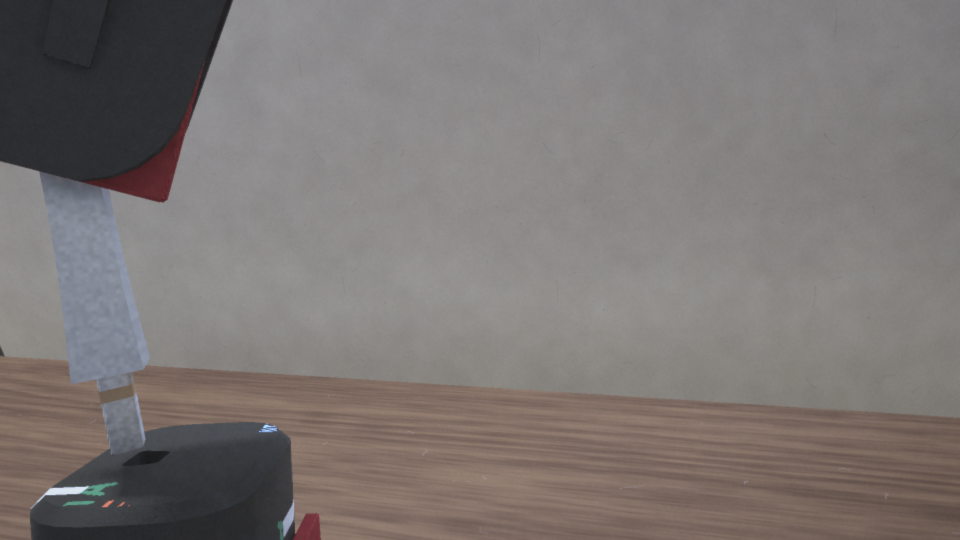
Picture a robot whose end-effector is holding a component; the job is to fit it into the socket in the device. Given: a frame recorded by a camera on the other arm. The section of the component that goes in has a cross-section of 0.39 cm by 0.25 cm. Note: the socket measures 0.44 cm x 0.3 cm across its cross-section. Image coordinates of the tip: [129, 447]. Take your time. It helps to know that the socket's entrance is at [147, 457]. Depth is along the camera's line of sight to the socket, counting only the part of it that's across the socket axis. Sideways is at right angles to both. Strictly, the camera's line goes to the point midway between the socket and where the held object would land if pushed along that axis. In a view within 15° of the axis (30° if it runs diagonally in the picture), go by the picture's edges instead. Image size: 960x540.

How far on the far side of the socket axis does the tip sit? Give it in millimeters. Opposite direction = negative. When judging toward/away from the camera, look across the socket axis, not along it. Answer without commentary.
-3.2

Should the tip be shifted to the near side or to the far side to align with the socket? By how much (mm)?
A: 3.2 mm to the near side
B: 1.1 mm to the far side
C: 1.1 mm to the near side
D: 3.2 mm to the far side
D

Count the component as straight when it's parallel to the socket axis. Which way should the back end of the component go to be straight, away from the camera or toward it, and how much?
Toward the camera, 3 degrees.

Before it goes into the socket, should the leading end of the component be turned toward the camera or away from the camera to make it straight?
away

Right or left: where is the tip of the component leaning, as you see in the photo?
right

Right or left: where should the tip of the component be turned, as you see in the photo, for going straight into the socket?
left

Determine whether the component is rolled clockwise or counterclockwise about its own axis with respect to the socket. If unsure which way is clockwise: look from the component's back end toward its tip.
Counterclockwise

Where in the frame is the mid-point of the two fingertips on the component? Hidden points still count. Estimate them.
[60, 175]

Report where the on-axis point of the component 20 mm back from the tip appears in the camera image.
[82, 212]

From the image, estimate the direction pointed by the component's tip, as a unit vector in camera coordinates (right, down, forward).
[0.16, 0.98, 0.06]

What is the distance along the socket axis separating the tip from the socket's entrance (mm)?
2.0 mm

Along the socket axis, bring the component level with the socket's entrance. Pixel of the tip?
[130, 470]
